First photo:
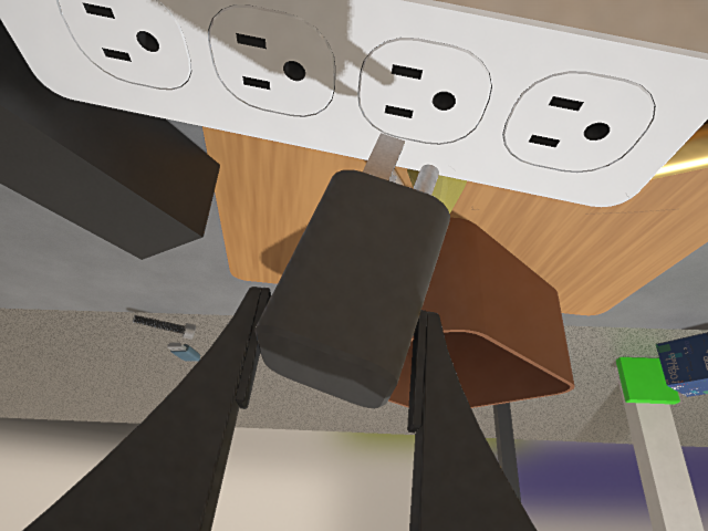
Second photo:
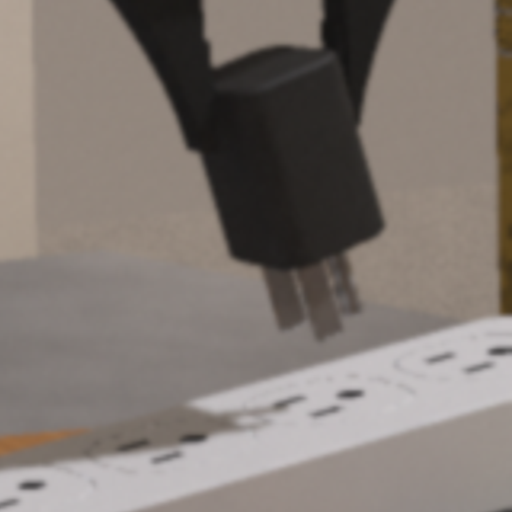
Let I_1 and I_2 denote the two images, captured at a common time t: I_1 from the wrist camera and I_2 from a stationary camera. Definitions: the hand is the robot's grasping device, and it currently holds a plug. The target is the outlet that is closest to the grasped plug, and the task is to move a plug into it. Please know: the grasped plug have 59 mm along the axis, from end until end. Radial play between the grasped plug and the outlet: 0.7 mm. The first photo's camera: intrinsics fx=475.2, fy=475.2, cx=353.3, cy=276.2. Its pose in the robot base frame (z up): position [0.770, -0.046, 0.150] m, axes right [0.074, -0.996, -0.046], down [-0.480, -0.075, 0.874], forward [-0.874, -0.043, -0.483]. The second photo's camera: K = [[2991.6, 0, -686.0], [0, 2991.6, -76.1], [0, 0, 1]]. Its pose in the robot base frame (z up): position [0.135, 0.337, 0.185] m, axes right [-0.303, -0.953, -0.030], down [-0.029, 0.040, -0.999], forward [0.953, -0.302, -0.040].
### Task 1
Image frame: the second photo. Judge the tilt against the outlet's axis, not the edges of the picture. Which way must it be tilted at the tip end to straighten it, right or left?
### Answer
left

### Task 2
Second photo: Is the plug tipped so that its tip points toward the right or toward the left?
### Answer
Its tip points toward the right.

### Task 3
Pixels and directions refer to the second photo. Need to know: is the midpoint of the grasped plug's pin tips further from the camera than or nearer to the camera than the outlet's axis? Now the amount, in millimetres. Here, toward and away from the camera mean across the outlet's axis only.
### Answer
nearer, 5 mm

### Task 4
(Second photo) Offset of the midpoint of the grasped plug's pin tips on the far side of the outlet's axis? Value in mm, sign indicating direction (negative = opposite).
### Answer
-5

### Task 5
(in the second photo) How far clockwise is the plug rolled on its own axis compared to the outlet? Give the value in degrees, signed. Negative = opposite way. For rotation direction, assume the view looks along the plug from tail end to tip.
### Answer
0

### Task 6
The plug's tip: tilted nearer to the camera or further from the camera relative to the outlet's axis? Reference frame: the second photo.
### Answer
further

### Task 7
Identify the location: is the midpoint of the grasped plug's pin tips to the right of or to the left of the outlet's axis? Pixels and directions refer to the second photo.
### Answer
right

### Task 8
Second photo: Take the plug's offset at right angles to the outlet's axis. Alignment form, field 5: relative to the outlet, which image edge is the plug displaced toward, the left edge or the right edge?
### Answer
Right edge
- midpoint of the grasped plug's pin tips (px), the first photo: [408, 162]
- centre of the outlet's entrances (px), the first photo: [421, 96]
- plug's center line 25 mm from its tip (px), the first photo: [377, 239]
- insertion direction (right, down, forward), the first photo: [0.20, -0.85, 0.48]
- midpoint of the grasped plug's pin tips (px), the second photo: [331, 323]
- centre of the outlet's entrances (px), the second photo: [327, 400]
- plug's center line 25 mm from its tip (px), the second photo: [299, 215]
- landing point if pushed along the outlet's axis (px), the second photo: [343, 405]
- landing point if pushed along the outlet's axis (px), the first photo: [417, 113]

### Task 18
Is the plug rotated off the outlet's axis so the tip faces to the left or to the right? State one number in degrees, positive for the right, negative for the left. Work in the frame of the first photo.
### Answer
8

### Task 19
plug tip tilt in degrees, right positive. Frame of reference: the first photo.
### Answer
8
